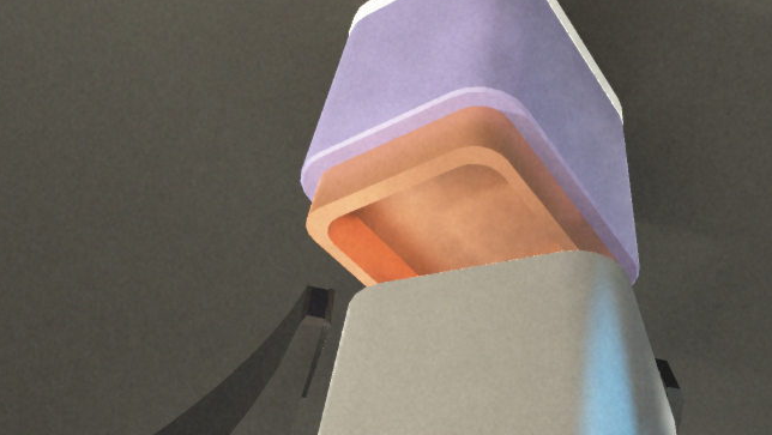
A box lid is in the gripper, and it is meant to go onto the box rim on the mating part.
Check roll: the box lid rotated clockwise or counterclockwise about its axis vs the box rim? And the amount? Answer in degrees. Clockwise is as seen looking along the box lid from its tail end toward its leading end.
Clockwise, 14°

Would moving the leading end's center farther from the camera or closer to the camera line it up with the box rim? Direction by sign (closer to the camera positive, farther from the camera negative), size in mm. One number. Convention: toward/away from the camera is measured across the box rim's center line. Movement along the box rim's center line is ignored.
5

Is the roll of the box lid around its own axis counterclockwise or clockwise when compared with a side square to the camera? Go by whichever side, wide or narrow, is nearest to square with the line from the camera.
Counterclockwise

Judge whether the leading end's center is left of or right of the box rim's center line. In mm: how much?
Right, 10 mm
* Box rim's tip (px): [475, 274]
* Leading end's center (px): [525, 374]
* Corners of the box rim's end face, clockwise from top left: [291, 219], [487, 135], [636, 322], [466, 374]
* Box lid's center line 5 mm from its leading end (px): [525, 401]
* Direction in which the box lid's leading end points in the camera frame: [0.01, -0.65, 0.76]

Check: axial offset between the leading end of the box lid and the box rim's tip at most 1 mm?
No
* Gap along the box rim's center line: 17 mm
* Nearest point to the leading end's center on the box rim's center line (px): [468, 355]
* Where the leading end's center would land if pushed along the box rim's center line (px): [527, 293]
